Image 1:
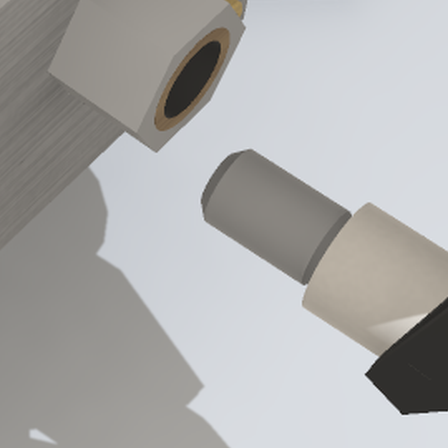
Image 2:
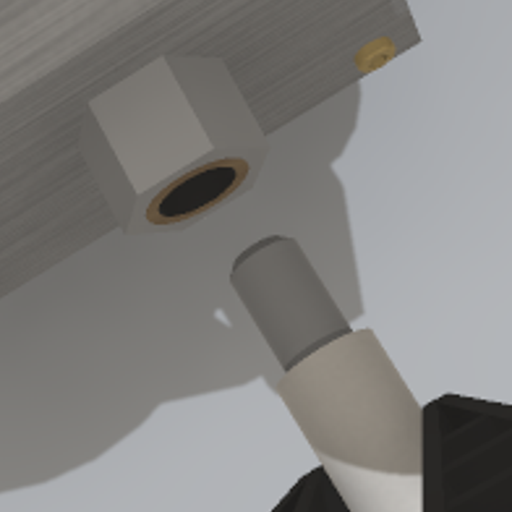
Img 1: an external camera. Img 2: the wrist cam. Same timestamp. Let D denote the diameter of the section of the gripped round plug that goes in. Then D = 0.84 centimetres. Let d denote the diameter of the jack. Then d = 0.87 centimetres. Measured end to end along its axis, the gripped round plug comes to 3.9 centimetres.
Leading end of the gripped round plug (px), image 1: (218, 178)
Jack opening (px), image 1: (192, 79)
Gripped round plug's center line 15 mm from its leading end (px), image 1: (346, 260)
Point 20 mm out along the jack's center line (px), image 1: (364, 196)
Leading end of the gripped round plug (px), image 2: (257, 251)
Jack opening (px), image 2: (197, 191)
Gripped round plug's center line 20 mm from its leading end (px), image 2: (353, 407)
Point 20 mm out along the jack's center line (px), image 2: (291, 363)
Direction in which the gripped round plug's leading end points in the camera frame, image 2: [-0.52, -0.84, 0.14]
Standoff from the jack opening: 4 mm
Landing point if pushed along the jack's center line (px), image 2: (238, 217)
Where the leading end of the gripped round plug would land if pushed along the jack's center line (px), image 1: (182, 154)
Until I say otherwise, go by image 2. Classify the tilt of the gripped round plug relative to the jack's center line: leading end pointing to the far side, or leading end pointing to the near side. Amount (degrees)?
Near side, 1°
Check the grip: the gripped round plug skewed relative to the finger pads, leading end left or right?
Left
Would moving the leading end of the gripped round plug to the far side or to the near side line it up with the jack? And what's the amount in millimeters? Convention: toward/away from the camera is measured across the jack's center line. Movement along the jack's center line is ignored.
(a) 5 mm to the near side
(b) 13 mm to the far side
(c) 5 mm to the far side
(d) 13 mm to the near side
d
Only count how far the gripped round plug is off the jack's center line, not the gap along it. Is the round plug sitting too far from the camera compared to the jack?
Yes
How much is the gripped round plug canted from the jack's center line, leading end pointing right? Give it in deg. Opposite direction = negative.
-3
